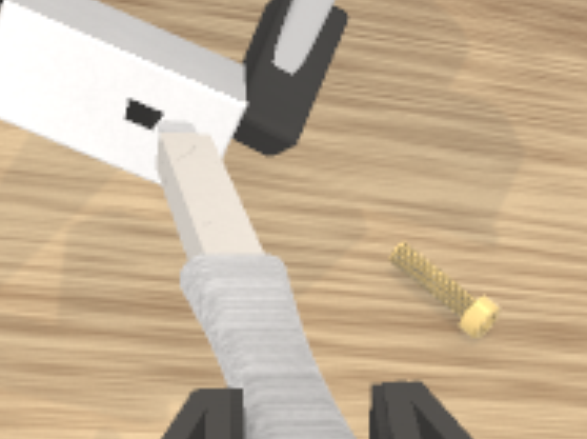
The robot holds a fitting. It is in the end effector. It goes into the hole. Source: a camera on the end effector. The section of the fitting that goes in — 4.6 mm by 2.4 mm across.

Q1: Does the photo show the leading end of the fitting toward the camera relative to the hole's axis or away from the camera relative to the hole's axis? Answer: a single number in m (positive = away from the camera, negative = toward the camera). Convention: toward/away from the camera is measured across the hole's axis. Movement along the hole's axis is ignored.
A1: -0.0006
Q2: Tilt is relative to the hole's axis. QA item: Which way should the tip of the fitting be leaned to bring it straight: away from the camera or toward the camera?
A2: The tip should be leaned 4° away from the camera.
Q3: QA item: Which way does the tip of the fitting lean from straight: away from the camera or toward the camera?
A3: The tip leans 4° toward the camera.
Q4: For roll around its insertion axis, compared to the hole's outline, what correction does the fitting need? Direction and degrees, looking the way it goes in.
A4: Clockwise 17°
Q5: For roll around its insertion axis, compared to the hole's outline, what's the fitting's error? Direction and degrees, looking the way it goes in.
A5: Counterclockwise 17°
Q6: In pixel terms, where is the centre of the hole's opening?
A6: (142, 115)
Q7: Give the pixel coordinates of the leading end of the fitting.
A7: (172, 125)
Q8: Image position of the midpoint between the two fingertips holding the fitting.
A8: (306, 429)
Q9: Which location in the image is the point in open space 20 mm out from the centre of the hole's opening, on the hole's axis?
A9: (138, 174)
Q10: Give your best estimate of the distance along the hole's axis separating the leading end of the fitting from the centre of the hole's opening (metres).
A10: 0.0046 m
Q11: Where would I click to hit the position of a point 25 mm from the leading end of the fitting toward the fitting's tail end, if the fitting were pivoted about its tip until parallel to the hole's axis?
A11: (170, 204)
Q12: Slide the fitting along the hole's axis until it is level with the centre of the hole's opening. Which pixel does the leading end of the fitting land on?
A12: (173, 112)
